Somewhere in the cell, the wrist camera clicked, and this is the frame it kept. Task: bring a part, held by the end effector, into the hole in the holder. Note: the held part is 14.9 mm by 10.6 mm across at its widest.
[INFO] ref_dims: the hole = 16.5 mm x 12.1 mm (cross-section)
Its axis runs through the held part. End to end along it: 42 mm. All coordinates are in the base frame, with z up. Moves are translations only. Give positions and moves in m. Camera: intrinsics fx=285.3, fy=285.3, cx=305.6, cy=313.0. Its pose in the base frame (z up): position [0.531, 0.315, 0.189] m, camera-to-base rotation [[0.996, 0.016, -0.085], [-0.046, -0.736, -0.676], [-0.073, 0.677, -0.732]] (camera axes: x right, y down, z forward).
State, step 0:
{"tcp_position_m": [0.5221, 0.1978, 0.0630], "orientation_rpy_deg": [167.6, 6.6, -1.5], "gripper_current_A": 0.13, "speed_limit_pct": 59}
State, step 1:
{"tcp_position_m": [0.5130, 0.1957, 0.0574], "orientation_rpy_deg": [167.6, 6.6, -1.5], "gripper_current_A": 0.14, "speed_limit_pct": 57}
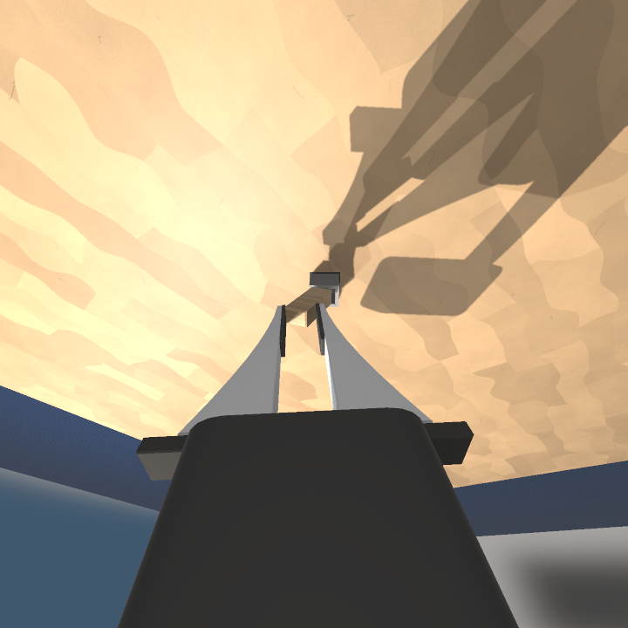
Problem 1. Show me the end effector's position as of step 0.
[0.5221, 0.1978, 0.0630]
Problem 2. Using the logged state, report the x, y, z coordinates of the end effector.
[0.5130, 0.1957, 0.0574]
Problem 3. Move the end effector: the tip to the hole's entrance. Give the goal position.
[0.5142, 0.1912, 0.0537]
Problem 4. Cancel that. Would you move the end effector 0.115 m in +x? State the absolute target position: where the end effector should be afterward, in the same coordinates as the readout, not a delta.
[0.6280, 0.1957, 0.0574]
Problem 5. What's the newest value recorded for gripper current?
0.14 A
